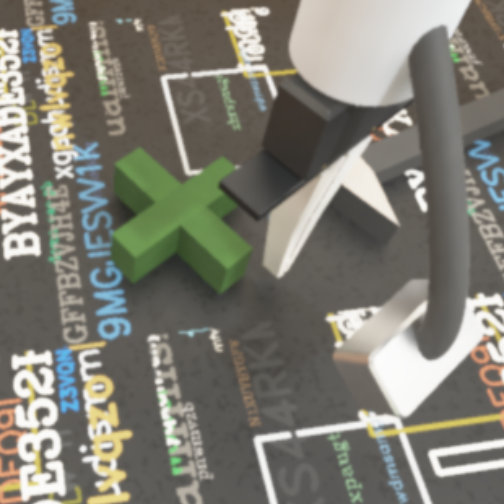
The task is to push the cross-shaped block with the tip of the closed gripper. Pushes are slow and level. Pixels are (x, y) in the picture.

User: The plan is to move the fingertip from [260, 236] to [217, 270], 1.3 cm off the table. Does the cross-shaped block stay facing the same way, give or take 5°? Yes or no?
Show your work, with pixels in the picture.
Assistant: In the picture, it goes mostly left.
The center of mass is at [178, 218].
The push's line passes below the center of mass.
Pushing left, below the center of mass, turns it clockwise.
Answer: No
